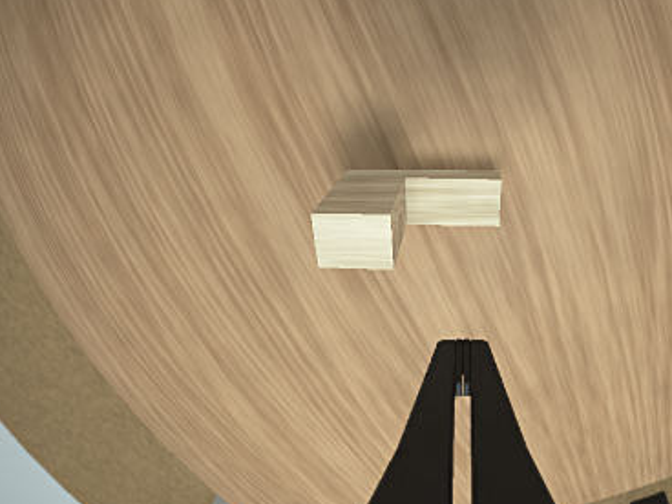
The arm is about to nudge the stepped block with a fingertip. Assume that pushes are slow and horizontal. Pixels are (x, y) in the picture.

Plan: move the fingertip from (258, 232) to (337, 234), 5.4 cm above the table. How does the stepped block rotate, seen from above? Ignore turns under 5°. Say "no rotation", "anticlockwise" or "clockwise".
no rotation
